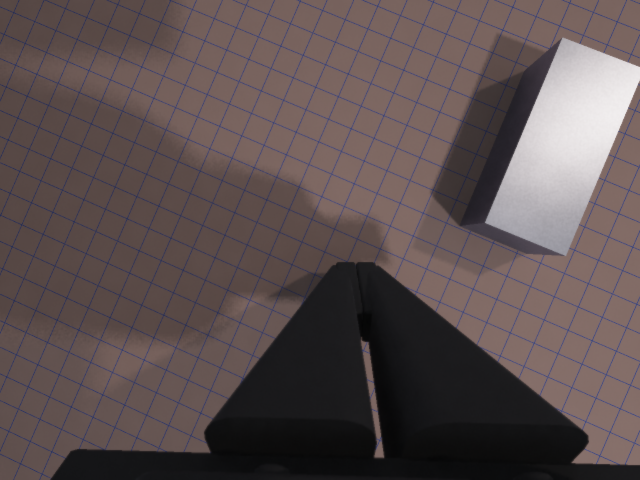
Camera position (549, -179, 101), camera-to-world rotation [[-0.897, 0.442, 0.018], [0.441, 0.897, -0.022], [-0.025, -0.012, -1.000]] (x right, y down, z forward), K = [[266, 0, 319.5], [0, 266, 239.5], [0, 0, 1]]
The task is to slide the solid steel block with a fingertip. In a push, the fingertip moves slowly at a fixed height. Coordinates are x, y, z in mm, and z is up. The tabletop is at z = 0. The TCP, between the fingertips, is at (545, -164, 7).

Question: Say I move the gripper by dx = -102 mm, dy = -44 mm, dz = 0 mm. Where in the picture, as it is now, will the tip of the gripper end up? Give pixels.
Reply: (560, 33)

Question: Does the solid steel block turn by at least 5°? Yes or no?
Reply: Yes
